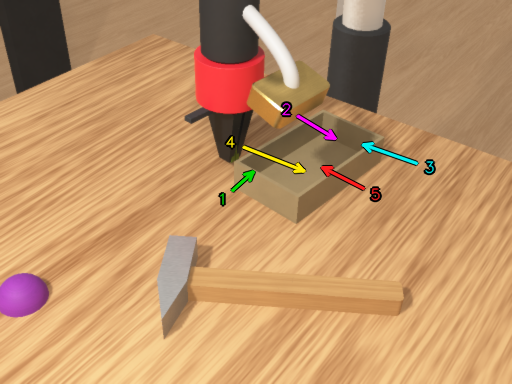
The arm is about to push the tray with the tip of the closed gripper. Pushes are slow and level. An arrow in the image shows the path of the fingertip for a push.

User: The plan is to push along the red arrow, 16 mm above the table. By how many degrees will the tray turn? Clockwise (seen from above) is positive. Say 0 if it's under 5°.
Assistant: 0
